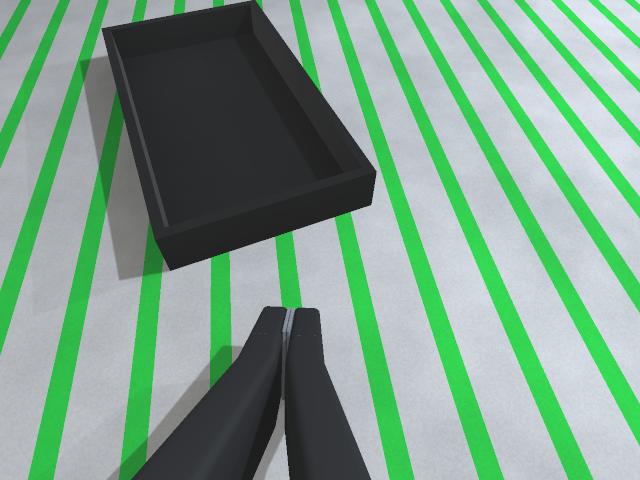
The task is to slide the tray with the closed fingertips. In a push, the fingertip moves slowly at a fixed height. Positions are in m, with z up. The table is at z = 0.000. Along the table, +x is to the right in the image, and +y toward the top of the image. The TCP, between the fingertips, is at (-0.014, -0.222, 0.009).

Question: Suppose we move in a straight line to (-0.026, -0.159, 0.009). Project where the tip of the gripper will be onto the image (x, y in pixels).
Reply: (264, 186)

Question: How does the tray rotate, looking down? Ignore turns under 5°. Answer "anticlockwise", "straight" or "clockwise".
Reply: straight

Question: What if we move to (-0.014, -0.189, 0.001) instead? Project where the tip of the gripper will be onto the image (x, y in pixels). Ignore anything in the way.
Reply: (295, 263)

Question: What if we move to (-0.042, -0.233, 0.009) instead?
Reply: (192, 375)
